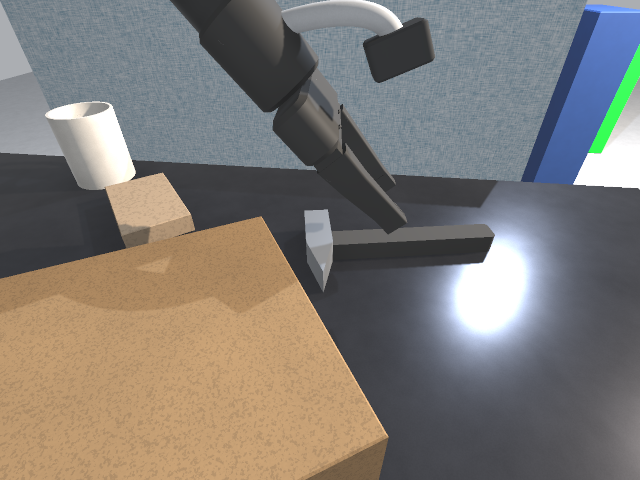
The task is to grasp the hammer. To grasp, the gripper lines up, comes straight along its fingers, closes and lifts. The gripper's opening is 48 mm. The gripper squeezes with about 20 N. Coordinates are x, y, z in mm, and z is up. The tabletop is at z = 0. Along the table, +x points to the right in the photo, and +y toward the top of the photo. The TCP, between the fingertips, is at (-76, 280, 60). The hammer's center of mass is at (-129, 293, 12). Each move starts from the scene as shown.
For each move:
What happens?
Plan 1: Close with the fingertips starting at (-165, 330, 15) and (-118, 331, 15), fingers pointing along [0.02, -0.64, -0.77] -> It's held firmly, and lifts cleanly.
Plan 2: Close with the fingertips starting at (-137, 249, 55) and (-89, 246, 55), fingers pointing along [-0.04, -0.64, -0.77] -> The fingers miss it, and close on air.
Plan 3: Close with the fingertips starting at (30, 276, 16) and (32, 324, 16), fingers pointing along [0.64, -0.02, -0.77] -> It swings in the fingers, since they grip too far from its center of mass.
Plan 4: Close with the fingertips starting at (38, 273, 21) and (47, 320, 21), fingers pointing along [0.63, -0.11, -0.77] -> The fingers miss it, and close on air.
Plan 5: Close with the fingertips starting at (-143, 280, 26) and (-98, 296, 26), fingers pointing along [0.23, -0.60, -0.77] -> A finger hits the hammer on the way in.
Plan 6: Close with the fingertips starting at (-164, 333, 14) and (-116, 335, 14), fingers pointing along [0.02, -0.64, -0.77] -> It's held firmly, and lifts cleanly.
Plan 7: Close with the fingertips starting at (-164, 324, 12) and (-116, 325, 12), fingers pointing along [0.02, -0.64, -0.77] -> It's held firmly, and lifts cleanly.
